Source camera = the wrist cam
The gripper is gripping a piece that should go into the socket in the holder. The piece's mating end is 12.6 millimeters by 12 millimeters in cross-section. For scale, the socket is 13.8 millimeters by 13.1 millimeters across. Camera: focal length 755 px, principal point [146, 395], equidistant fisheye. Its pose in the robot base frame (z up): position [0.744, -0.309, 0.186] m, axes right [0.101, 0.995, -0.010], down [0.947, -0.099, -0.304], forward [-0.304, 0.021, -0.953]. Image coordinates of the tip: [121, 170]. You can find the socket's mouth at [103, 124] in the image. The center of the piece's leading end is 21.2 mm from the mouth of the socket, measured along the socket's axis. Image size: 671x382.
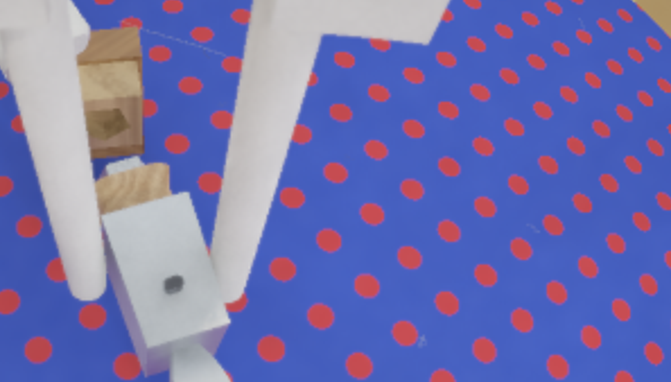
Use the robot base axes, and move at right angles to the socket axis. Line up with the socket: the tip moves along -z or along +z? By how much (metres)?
0.0086 m -z

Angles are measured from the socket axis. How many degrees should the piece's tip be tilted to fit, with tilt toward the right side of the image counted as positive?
12°

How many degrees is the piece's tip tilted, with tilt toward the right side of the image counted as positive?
-12°

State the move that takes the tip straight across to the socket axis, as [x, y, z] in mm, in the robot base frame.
[0.0, -3.2, -8.6]

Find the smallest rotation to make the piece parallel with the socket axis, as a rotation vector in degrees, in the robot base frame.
[0, -8, -12]

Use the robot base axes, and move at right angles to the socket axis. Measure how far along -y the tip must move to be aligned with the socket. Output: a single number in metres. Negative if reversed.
0.0032

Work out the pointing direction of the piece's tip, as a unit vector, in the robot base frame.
[-0.97, -0.21, 0.15]

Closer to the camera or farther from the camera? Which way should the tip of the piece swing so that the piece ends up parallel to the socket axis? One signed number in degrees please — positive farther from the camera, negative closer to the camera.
9

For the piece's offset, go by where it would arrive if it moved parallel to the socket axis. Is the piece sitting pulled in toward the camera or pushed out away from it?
Pulled in toward the camera, 8.6 mm.

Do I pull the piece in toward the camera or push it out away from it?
Push it out away from the camera, 8.6 mm.

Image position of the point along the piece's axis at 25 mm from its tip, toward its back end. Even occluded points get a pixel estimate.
[155, 266]

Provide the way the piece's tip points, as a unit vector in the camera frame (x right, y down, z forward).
[-0.30, -0.94, 0.15]

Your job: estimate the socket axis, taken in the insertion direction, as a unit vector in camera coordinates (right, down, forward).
[-0.10, -0.95, 0.30]

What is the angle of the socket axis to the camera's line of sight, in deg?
52

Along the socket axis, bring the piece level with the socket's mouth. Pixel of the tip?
[114, 101]

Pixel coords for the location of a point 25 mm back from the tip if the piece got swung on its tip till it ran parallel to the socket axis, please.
[131, 264]
